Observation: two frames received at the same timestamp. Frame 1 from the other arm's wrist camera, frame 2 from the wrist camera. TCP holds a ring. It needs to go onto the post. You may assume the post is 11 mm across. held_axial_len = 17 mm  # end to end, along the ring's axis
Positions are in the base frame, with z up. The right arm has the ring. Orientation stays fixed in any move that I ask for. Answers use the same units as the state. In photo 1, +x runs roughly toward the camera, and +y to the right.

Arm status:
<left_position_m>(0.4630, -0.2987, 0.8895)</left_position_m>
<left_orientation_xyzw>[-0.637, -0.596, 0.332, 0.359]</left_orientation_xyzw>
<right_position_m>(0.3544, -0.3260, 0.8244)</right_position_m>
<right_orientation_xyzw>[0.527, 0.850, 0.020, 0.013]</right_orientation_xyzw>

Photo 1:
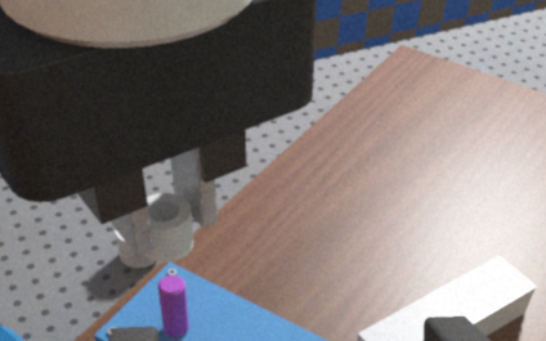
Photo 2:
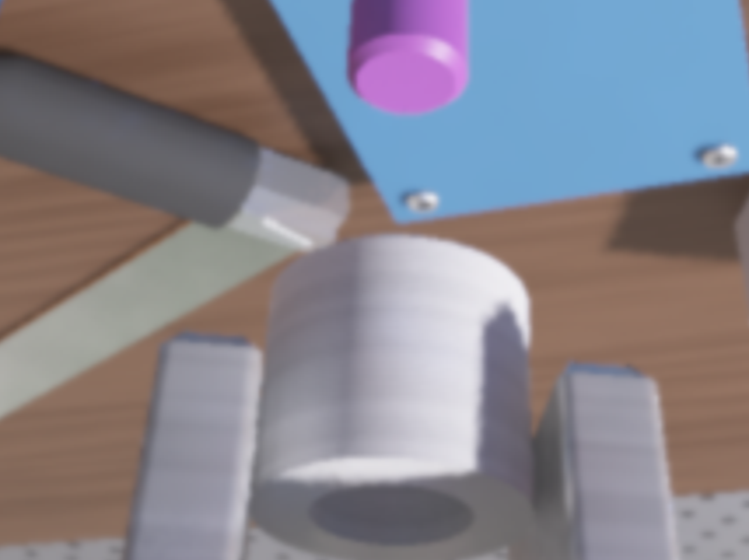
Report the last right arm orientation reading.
[0.527, 0.850, 0.020, 0.013]
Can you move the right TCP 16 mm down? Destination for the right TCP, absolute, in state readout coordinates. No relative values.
(0.3544, -0.3260, 0.8084)
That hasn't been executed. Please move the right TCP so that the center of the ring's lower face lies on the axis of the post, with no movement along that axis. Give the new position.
(0.3544, -0.3260, 0.8244)
